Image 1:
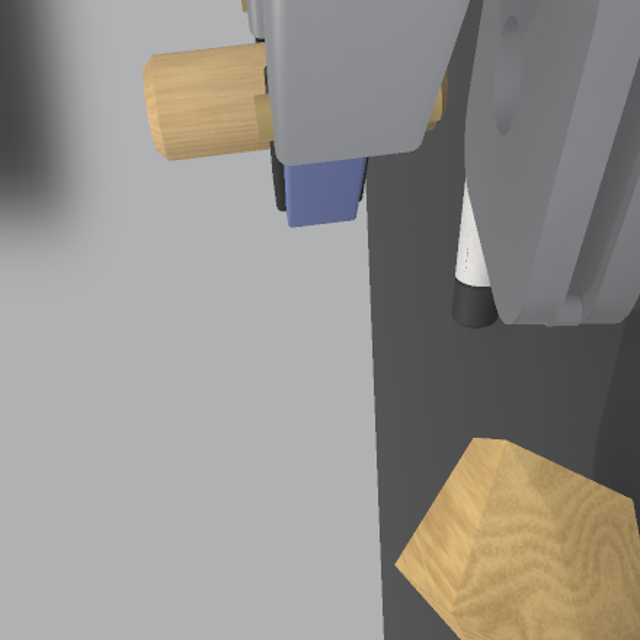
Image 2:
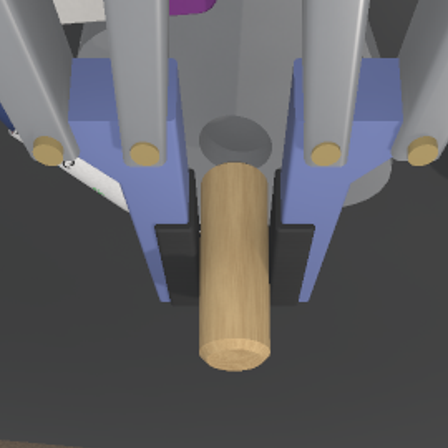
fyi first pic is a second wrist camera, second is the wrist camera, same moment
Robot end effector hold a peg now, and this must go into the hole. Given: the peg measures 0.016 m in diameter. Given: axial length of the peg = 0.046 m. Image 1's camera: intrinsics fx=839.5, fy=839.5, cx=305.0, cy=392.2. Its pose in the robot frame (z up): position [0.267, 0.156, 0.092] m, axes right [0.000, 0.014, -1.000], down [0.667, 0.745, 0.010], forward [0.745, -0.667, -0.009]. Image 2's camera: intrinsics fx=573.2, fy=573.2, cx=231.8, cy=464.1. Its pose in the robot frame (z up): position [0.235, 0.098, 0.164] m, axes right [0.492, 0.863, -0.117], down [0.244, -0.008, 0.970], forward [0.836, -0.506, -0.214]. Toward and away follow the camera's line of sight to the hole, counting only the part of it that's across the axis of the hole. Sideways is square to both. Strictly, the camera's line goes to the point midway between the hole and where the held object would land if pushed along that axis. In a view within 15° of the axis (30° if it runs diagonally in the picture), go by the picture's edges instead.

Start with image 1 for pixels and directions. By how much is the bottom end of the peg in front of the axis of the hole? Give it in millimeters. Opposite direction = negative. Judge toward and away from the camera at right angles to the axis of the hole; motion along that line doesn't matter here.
2
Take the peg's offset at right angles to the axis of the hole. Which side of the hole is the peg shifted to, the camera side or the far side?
The camera side, 2 mm.
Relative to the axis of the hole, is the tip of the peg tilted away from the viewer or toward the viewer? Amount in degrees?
3.3° away
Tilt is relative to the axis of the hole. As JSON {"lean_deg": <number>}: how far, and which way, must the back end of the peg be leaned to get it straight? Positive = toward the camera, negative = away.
{"lean_deg": -3.3}
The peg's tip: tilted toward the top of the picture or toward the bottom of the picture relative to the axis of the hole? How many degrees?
5.8° up
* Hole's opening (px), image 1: [506, 77]
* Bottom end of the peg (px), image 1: [438, 76]
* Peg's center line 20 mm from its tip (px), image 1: [314, 91]
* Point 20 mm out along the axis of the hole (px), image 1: [383, 77]
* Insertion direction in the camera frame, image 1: [1.00, -0.01, 0.01]
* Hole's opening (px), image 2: [235, 145]
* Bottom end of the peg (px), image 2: [234, 180]
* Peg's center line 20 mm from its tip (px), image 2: [234, 255]
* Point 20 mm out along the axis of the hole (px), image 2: [225, 216]
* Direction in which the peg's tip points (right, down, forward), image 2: [0.00, -0.98, 0.21]
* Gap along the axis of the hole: 11 mm
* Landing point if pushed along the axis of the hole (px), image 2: [239, 140]
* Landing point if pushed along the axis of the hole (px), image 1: [510, 76]
